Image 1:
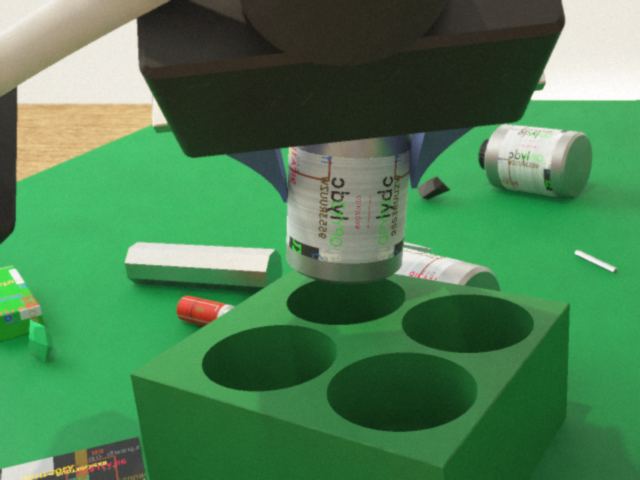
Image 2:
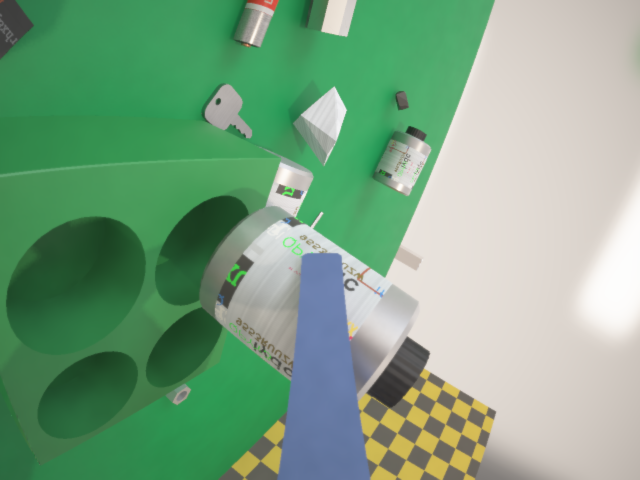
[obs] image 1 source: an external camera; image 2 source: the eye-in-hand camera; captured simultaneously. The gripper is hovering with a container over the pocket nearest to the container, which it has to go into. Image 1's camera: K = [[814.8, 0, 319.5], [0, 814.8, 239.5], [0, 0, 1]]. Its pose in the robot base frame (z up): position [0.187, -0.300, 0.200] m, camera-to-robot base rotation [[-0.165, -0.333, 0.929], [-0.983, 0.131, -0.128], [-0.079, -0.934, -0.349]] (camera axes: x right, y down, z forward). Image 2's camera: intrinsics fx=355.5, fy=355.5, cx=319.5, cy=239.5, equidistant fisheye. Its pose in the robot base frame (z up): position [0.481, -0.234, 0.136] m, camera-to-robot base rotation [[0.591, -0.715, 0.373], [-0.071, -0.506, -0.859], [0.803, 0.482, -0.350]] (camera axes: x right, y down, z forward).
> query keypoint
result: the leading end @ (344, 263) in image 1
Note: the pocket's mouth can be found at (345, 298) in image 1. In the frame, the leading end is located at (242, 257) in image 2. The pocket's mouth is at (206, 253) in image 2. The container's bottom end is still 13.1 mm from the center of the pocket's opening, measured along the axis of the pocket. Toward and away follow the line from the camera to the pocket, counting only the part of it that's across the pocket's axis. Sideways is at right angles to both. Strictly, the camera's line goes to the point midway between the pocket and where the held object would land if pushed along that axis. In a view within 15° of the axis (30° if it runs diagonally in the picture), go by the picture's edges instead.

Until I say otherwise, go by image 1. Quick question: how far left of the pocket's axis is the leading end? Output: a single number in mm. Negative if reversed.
0

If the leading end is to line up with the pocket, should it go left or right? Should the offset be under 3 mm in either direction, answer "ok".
ok

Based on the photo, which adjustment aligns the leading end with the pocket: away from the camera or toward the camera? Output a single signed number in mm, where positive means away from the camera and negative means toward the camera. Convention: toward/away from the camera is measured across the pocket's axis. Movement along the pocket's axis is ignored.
-8

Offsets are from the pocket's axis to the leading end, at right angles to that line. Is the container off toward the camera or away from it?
away

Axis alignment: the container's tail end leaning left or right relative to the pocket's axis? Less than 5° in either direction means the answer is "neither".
Right

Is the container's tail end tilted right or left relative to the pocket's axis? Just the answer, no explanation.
Right

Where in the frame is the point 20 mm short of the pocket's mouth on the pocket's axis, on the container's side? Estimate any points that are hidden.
(342, 254)

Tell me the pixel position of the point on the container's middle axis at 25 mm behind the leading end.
(346, 208)

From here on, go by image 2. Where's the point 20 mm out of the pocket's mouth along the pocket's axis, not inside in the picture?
(241, 279)

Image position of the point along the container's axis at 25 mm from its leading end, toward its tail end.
(291, 295)

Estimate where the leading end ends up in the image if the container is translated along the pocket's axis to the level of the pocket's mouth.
(219, 241)

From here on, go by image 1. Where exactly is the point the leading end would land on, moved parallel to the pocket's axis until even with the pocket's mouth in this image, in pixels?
(346, 290)

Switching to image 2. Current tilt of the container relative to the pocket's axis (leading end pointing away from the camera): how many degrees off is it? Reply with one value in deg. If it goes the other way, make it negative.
-6

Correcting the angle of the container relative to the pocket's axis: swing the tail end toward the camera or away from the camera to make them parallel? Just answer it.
Toward
